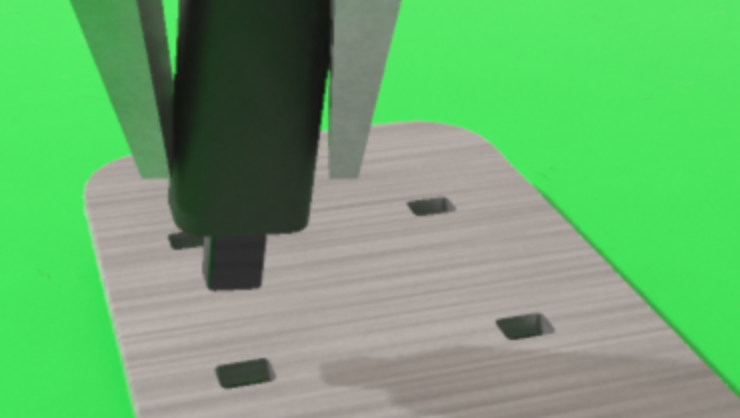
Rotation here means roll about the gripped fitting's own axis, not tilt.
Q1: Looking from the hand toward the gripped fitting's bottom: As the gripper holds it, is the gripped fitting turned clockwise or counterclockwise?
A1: counterclockwise
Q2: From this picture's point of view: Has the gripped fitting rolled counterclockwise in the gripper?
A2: yes
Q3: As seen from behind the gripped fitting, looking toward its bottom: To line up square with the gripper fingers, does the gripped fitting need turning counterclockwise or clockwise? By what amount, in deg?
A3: 15° clockwise
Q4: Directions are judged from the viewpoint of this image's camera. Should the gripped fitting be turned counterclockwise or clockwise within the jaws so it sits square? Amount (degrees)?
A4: 15° clockwise
